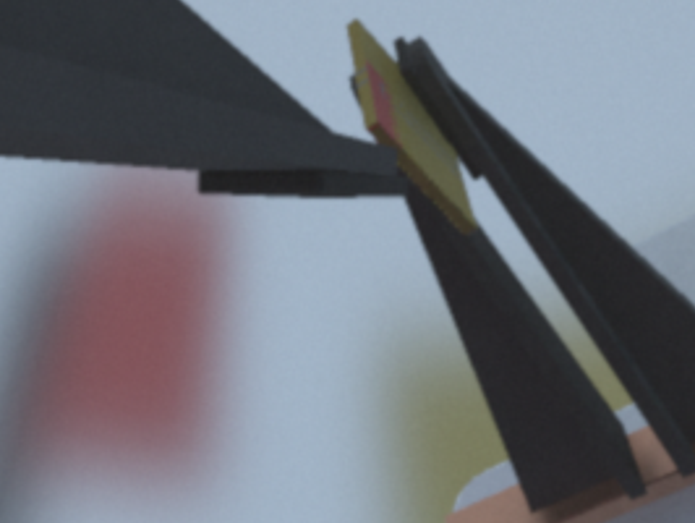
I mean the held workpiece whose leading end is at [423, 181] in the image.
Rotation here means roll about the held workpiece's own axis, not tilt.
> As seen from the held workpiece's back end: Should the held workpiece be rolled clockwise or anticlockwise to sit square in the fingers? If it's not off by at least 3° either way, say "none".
Anticlockwise
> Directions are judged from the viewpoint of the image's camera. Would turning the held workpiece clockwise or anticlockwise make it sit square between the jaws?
Clockwise
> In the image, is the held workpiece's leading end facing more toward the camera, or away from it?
Toward
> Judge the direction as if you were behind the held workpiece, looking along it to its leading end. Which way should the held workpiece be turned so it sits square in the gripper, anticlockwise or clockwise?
Anticlockwise
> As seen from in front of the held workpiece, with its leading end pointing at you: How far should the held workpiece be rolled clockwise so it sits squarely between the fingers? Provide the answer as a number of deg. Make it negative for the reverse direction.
7
